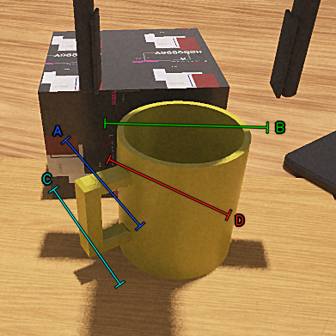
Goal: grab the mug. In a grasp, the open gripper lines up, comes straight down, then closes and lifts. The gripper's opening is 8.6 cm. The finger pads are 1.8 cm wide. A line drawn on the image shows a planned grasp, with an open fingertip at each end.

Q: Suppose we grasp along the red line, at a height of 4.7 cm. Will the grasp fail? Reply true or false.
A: false
